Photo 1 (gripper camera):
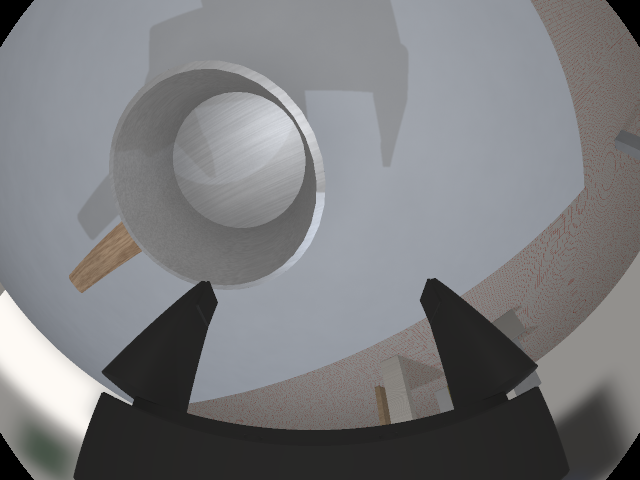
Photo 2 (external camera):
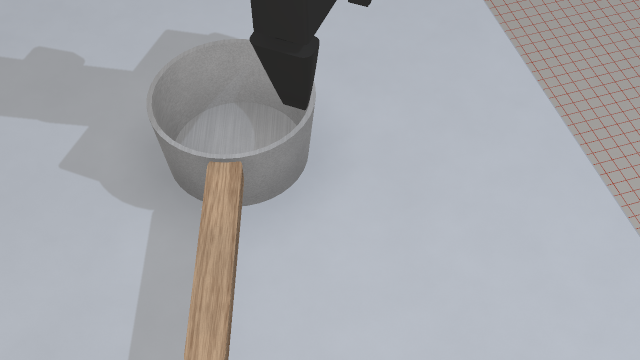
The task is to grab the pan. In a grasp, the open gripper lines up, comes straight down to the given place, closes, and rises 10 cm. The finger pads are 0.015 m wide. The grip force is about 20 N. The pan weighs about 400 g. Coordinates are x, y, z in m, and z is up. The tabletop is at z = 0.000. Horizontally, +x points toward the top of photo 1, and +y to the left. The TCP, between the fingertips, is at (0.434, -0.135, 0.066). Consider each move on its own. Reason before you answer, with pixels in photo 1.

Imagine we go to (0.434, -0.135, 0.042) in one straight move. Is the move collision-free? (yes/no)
Path of the gripper's tip: (318, 294) to (318, 263)
Height above the table: 0.066 m to 0.042 m
After 0.010 m, a finger hits the pan at (221, 288).
Answer: no

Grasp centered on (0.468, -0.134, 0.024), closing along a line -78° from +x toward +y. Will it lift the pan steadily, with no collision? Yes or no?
Open fingertips: (228, 212) and (407, 175)
Their height above the table: 0.024 m
Way in: clear.
The fingers overlap it by 0.032 m from their tips.
Width at the pads: 0.015 m
Once gripped, the pads press on it about 30° from head-on.
Weight: about 400 g
Center of mass: (205, 182), 0.062 m horizontally from the middle of where it's gripped
That's more twist than the pads can resist.
Answer: No
